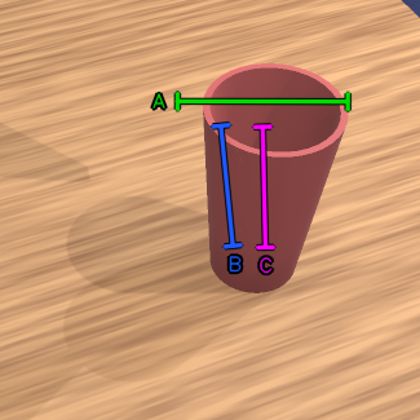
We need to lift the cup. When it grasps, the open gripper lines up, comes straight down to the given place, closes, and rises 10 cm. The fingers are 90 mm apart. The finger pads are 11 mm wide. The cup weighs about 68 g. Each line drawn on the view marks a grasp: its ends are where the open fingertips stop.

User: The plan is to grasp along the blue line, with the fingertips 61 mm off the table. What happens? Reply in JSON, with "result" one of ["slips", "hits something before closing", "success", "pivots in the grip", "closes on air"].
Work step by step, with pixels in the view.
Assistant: Open fingertips: [220, 125] and [232, 245]
Way in: clear.
The fingers overlap it by 50 mm from their tips.
Width at the pads: 66 mm
Once gripped, the pads press on it about 5° from head-on.
Weight: about 68 g
Center of mass: [262, 192], 20 mm horizontally from the middle of where it's gripped
The pads can hold that.
Answer: {"result": "success"}
